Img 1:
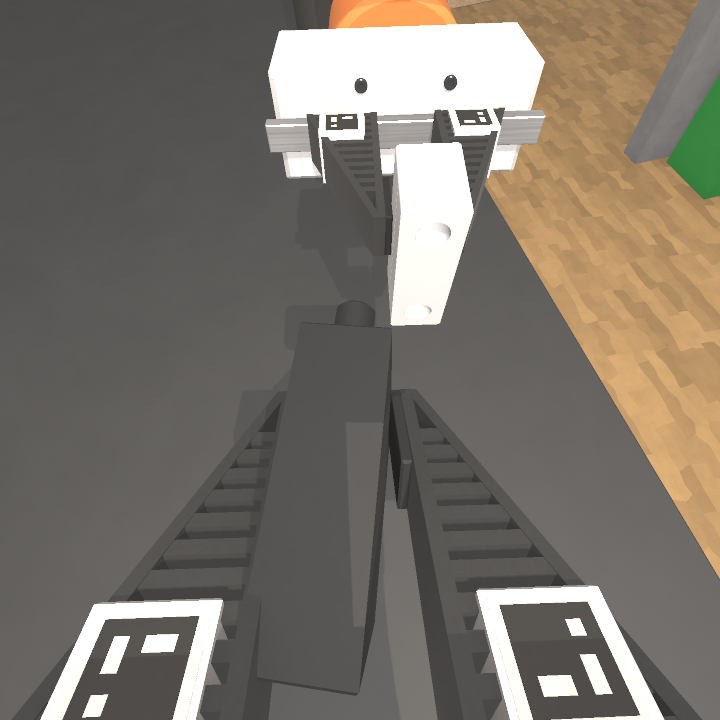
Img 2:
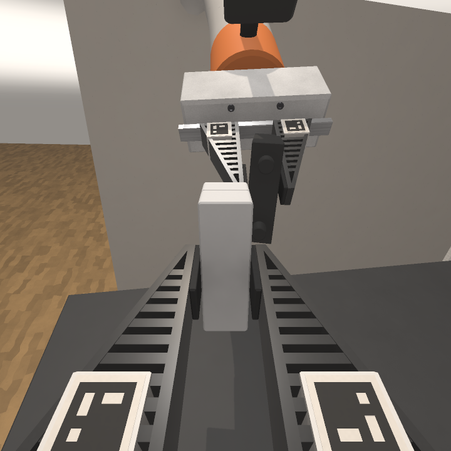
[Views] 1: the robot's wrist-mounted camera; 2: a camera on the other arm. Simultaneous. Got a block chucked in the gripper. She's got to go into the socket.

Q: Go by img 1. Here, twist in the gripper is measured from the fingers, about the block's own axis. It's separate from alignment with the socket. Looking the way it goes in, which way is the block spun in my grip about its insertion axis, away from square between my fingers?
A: Counterclockwise

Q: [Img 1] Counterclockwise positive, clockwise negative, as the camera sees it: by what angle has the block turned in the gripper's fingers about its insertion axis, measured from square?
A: 5°

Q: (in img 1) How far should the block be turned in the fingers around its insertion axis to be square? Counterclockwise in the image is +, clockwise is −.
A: -5°

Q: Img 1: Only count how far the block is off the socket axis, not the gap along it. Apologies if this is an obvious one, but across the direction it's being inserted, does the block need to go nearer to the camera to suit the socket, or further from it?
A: further

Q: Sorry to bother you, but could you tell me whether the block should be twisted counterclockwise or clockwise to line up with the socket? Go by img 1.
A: Clockwise

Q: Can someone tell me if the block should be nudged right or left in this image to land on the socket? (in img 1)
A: It should be nudged right.

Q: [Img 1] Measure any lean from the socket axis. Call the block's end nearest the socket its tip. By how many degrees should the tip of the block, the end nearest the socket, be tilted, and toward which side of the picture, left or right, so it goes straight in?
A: 8° to the left

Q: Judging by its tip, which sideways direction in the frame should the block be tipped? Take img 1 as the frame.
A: Left

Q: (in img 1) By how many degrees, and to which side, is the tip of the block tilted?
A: 8° to the right
